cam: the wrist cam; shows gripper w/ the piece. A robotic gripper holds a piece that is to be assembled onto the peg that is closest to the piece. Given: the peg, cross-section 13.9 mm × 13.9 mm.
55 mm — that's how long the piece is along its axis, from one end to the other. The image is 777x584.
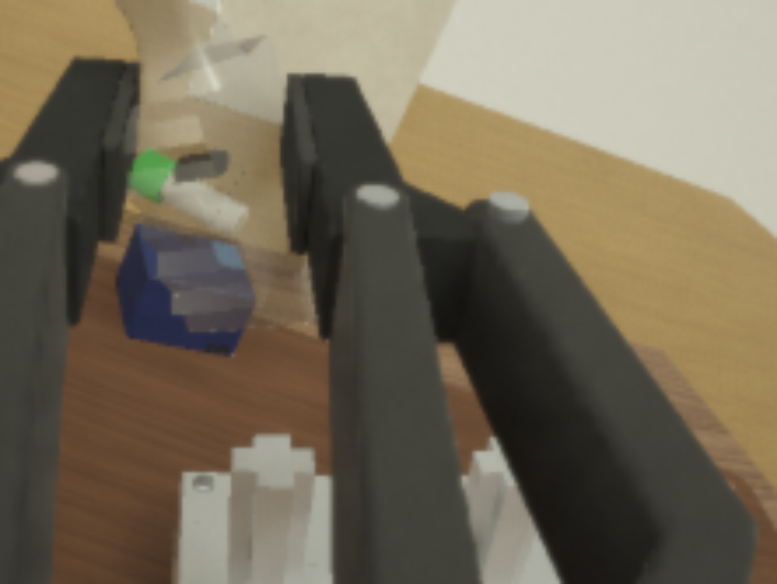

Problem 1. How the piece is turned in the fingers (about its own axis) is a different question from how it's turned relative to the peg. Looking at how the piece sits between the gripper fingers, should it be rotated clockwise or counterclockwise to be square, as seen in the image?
Counterclockwise
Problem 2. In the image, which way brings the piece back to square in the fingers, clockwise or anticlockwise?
anticlockwise
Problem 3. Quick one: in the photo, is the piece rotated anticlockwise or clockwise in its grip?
It's rotated clockwise in its grip.
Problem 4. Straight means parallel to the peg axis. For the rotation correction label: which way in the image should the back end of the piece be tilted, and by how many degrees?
Right, 21.2°
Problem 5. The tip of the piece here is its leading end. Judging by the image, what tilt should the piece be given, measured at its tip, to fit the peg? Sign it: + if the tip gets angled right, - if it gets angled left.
-21.2°
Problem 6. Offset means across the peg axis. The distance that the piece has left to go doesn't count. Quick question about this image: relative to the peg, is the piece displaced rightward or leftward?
It's displaced leftward.
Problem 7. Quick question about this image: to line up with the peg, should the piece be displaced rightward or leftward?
It should be displaced rightward.
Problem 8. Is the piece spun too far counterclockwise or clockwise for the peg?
Clockwise
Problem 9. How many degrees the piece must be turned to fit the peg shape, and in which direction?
18.0° counterclockwise
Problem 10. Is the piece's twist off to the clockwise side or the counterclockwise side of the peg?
clockwise
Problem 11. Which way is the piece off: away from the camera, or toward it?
away
